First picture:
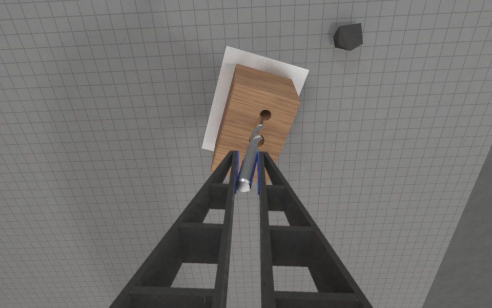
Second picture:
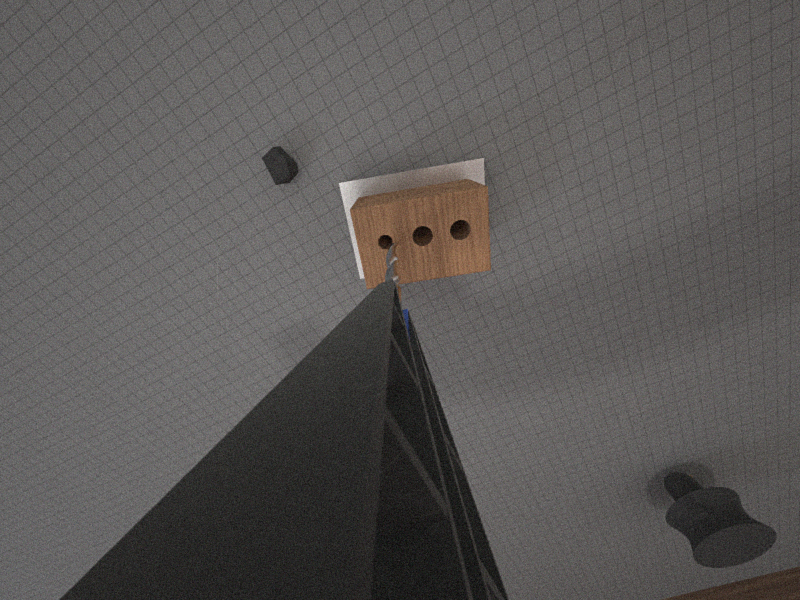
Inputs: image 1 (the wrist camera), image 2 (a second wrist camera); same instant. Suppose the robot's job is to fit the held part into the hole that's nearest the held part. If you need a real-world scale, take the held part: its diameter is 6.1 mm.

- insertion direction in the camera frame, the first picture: [0.00, -0.52, 0.85]
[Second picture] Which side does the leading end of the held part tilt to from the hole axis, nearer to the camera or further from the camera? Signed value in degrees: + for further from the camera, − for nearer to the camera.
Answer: -9
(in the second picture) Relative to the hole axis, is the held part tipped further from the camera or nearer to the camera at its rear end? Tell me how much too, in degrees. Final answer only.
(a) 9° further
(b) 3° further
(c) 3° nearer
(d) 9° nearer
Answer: a
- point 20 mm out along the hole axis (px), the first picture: (267, 131)
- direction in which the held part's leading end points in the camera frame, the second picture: [-0.01, -0.56, 0.83]
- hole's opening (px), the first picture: (265, 115)
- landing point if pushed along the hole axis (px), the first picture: (260, 119)
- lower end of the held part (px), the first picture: (260, 121)
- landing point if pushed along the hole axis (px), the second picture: (393, 244)
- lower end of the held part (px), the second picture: (393, 245)
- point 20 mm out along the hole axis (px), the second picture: (384, 255)
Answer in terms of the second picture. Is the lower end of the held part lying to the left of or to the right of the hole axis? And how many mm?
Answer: right, 3.5 mm
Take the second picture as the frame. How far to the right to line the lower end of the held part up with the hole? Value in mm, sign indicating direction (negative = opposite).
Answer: -3.5
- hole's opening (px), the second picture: (385, 242)
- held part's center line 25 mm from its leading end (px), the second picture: (393, 273)
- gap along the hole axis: 1.9 mm
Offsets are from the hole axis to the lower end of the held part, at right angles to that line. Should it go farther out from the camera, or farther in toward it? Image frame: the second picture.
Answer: Farther in toward the camera, 1.1 mm.
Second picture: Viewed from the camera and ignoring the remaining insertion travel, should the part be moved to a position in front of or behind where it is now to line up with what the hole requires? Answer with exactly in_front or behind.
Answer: in_front
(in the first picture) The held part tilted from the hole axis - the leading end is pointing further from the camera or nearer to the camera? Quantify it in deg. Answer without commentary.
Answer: further, 5°
